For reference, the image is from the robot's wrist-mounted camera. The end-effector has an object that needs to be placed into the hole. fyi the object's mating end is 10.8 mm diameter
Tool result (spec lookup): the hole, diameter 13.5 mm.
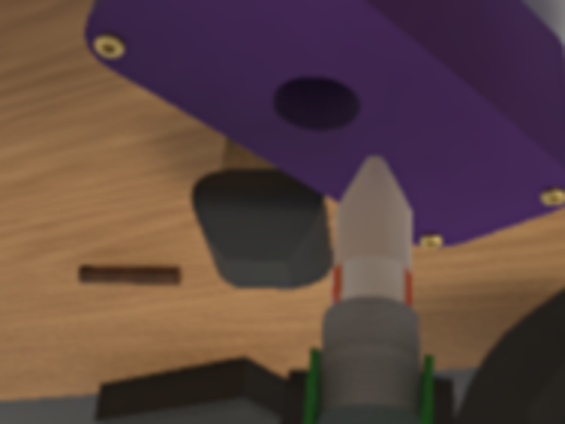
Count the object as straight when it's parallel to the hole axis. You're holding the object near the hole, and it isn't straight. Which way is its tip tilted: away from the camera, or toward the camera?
away
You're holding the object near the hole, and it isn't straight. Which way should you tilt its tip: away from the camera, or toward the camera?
toward
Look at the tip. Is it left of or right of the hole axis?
Right
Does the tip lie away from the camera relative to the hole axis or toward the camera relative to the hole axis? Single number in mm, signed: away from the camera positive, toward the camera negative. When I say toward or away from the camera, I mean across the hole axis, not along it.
+2.8
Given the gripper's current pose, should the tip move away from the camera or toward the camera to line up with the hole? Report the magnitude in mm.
Toward, 2.8 mm
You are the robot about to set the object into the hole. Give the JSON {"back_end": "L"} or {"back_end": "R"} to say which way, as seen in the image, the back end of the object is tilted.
{"back_end": "R"}
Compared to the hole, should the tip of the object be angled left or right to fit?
Right.
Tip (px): [375, 161]
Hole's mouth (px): [316, 104]
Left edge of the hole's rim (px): [271, 100]
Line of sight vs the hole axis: 52 degrees
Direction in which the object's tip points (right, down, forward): [-0.01, -0.89, 0.46]
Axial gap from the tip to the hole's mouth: 7.6 mm
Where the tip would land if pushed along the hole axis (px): [378, 121]
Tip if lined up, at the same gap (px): [311, 145]
